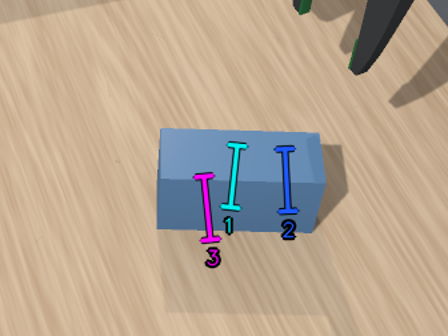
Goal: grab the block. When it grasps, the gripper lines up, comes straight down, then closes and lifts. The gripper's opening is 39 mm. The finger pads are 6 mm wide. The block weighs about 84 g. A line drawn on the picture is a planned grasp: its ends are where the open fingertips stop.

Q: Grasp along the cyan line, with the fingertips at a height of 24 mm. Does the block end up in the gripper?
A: Yes
